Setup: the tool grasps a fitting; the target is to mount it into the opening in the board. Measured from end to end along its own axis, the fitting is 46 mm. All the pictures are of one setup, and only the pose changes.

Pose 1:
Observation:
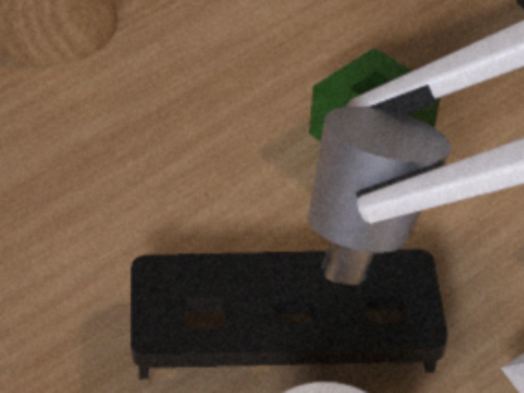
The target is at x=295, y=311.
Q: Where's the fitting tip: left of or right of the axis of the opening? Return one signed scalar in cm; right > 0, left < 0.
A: 1.29
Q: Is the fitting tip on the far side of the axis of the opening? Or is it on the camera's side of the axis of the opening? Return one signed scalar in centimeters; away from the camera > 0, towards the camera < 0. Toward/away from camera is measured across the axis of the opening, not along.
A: -0.56
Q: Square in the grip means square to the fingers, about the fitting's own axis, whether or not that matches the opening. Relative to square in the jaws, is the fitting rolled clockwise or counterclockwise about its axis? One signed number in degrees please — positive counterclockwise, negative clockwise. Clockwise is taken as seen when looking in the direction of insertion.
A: -1
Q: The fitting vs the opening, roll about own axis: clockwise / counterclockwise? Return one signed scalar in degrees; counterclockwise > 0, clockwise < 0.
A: -1
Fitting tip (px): x=342, y=275

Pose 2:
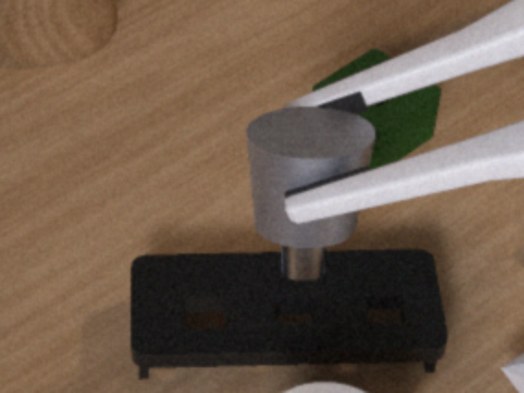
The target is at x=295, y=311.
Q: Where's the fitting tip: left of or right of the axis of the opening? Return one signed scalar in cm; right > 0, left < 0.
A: 0.13
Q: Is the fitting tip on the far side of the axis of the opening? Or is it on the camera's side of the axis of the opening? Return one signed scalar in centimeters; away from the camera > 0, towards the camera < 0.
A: -0.10
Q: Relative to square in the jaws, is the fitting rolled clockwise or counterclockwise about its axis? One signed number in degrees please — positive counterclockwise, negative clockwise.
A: 0
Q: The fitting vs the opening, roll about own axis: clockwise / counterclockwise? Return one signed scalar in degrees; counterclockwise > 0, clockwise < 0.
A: -2
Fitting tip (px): x=302, y=271

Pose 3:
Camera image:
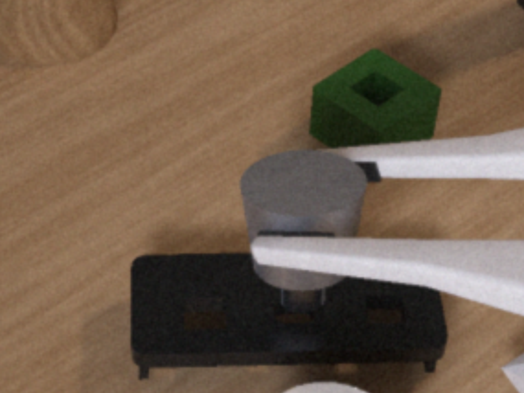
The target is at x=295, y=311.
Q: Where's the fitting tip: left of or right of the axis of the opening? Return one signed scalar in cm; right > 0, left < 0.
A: 0.20
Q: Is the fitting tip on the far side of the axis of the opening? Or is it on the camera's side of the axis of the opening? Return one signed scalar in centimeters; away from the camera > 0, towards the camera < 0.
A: -0.14
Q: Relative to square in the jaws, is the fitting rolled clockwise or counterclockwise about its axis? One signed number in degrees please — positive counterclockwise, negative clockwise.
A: 24
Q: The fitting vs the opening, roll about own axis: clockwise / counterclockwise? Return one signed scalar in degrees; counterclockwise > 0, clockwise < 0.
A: -3
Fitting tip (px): x=302, y=302

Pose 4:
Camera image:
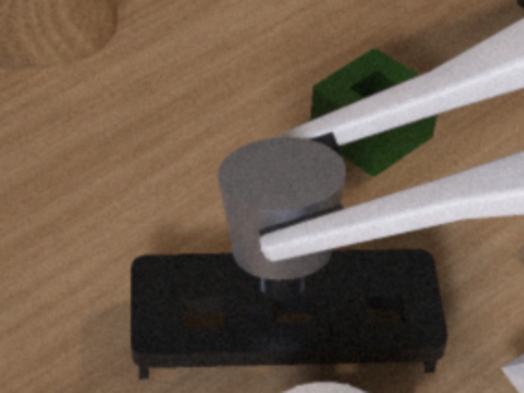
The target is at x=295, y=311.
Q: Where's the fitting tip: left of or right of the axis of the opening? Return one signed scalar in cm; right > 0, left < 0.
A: -0.43
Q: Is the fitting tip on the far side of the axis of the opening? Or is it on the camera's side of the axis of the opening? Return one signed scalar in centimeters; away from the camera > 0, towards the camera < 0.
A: 0.03
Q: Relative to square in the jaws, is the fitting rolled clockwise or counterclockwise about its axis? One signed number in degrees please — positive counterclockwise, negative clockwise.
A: 0
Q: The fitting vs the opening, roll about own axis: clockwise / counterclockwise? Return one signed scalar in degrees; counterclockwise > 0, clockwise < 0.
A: 0
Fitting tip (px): x=283, y=287

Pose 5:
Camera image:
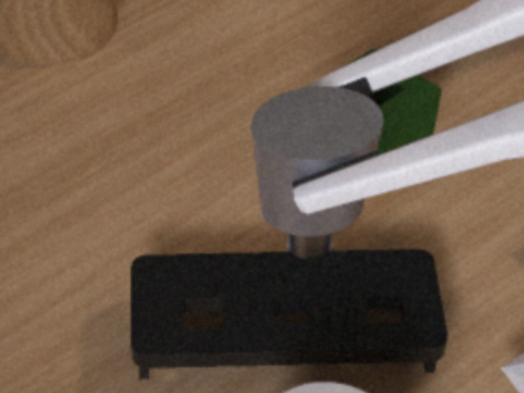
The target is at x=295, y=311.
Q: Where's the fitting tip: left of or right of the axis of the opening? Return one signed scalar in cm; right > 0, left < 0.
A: 0.27
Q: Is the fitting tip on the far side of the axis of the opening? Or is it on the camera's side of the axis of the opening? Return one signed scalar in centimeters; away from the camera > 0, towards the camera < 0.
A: 0.11
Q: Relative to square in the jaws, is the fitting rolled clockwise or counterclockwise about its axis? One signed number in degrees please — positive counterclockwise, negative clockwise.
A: 11
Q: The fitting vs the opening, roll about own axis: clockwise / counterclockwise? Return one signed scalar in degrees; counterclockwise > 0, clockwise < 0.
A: 11
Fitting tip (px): x=310, y=246

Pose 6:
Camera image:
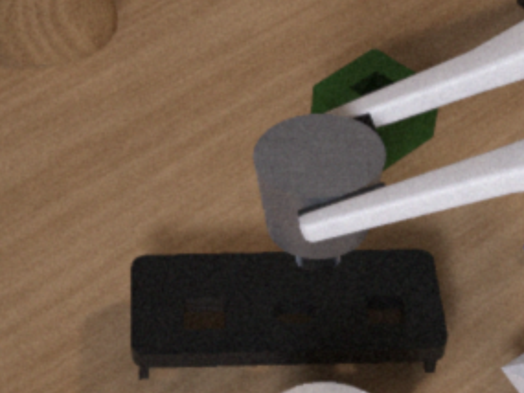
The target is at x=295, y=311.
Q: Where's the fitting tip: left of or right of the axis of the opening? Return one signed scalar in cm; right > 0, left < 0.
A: 0.53
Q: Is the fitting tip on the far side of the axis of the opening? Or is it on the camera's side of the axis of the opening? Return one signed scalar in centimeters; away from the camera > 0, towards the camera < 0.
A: 0.28
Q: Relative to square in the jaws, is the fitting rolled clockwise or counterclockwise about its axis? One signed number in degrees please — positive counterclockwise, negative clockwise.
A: -6
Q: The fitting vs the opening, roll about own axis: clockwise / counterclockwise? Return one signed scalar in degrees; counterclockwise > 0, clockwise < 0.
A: -5
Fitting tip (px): x=317, y=259

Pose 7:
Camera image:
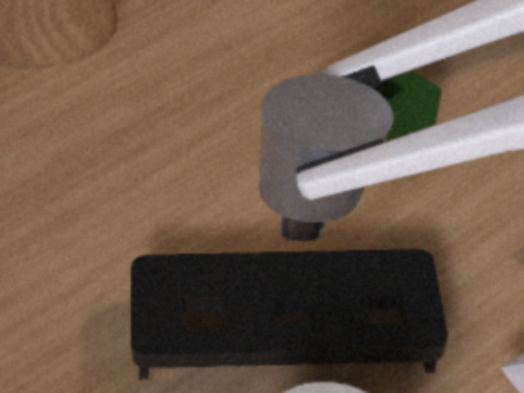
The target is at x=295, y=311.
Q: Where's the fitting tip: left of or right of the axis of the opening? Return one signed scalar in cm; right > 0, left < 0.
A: -0.05
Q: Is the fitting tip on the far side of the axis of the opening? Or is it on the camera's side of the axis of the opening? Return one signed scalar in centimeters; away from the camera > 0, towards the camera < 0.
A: 0.68
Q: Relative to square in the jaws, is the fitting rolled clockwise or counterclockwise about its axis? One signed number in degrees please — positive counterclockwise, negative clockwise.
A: 5
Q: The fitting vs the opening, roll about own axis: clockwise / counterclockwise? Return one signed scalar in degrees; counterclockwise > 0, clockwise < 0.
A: 2
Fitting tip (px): x=300, y=230

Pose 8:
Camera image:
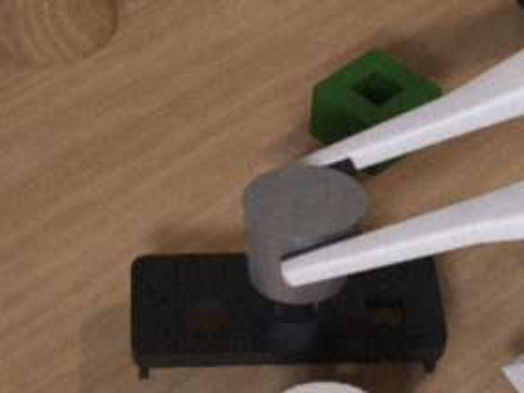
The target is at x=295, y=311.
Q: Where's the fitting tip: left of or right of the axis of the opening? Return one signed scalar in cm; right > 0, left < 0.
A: 0.00
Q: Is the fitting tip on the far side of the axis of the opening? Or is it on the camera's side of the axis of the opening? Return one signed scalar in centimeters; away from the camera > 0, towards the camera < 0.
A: 0.00
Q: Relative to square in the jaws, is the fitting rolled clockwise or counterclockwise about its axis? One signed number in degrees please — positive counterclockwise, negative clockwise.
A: 0
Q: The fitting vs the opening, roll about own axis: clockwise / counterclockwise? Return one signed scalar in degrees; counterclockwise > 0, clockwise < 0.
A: 0
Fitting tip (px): x=295, y=310
